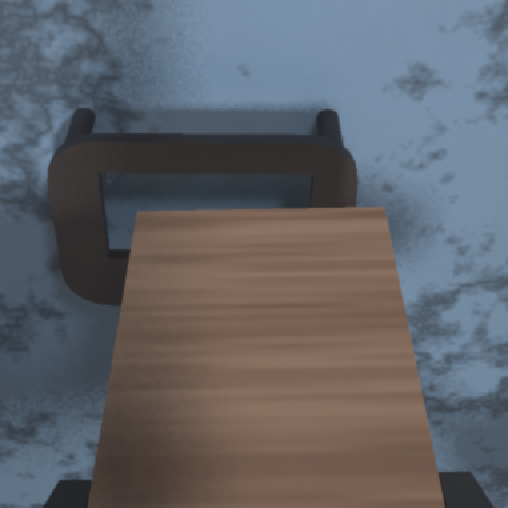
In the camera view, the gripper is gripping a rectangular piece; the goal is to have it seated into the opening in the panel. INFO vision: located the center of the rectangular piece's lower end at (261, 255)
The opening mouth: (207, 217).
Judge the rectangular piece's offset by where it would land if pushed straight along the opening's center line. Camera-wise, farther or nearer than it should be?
Nearer
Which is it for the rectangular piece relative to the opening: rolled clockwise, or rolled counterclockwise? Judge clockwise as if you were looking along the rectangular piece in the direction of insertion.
counterclockwise
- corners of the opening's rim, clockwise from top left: (98, 173), (313, 174), (307, 258), (107, 258)
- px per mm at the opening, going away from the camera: 3.4
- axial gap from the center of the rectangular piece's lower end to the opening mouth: 27 mm
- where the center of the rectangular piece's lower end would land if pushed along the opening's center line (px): (260, 155)
